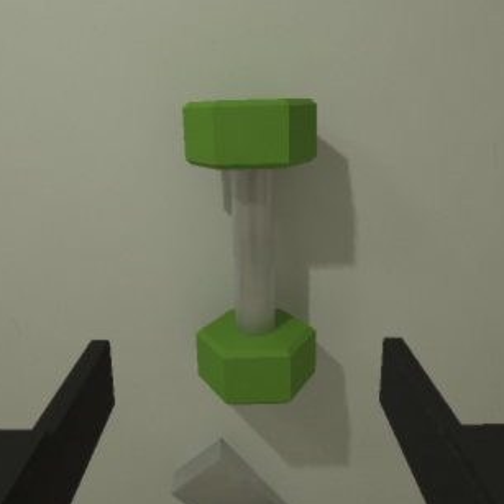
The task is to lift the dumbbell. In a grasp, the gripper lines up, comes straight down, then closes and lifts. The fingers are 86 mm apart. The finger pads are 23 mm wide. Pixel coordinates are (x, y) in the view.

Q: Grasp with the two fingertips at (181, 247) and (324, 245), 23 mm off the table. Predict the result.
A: It's held firmly, and lifts cleanly.
